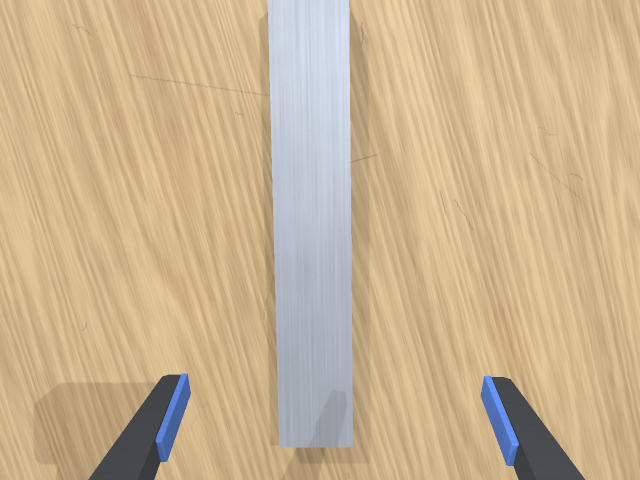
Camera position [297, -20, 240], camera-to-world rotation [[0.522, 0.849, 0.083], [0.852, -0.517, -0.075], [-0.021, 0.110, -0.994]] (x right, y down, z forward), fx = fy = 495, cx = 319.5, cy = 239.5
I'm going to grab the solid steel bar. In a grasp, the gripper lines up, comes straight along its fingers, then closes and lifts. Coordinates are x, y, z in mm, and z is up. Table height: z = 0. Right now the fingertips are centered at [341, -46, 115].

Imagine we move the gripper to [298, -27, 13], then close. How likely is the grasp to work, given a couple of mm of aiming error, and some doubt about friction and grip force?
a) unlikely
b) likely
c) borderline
c

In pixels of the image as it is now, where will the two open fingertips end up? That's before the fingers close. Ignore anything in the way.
[237, 195] and [404, 195]

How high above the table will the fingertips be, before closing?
13 mm
